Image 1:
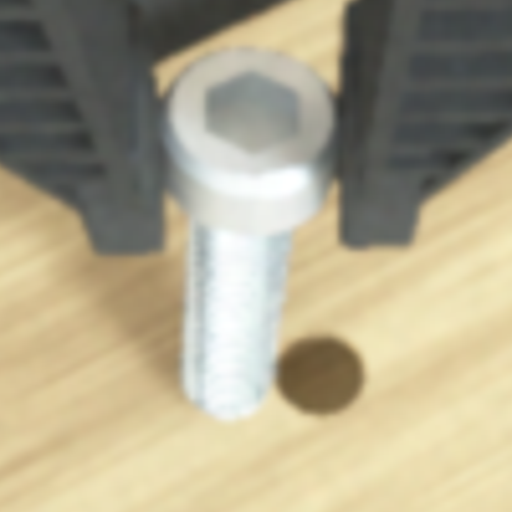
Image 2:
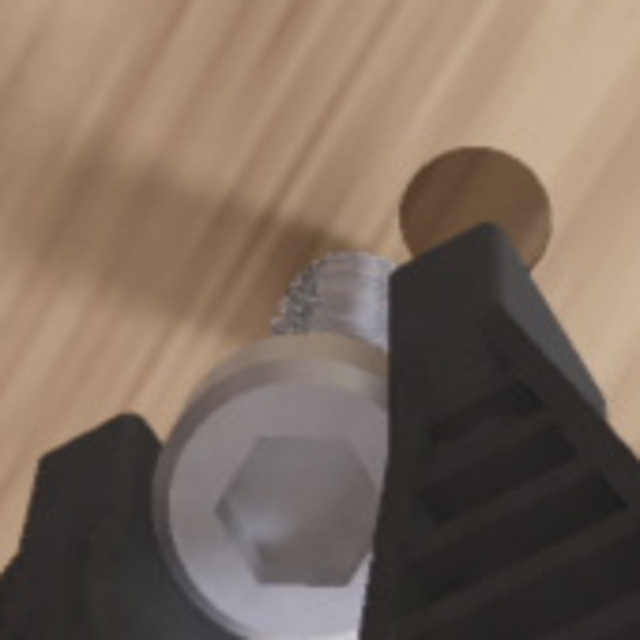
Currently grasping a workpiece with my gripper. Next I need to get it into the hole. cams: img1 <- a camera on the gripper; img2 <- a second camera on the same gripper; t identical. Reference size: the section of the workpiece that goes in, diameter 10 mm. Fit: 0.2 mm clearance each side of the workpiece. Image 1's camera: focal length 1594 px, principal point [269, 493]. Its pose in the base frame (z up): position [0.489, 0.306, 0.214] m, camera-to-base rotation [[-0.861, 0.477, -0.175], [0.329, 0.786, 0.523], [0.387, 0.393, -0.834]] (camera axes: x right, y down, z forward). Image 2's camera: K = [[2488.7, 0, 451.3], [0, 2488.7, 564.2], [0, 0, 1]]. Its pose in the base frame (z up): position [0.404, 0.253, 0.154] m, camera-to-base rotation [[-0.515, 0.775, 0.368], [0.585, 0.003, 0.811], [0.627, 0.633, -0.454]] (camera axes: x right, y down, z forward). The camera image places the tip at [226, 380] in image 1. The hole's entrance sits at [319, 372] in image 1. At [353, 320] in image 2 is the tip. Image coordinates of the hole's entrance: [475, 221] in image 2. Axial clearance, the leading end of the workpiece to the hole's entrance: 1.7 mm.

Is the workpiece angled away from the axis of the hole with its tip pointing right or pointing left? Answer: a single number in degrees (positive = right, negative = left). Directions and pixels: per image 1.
-2
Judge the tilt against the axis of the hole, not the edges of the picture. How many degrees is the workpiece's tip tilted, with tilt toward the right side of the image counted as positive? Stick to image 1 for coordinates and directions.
-2°
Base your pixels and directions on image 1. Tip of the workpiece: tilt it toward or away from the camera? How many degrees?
Away, 8°
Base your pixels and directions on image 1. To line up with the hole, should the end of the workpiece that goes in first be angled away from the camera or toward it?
away
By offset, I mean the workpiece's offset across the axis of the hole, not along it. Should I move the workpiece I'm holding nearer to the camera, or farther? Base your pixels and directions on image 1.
I should move it farther.
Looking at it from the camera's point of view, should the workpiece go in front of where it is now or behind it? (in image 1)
behind
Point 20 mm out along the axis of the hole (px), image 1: [330, 296]
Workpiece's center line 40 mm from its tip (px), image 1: [248, 154]
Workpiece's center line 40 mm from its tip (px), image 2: [311, 481]
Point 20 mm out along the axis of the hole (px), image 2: [479, 323]
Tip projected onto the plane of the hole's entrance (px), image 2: [354, 312]
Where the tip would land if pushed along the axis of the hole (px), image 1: [226, 385]
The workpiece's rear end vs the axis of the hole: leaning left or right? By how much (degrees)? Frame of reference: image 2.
Left, 2°
